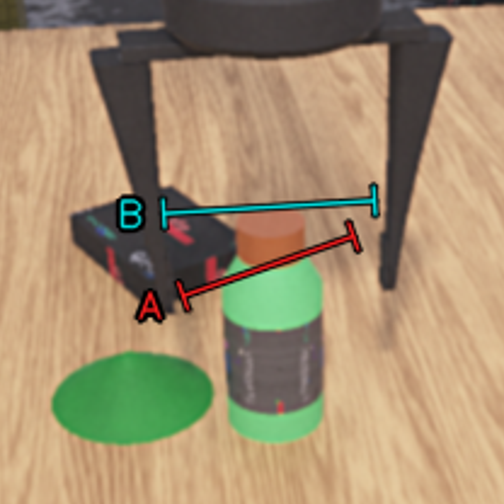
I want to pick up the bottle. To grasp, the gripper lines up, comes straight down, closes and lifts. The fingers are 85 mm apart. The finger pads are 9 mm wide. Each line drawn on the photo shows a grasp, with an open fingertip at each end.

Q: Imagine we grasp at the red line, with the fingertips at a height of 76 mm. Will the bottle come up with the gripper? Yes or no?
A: Yes
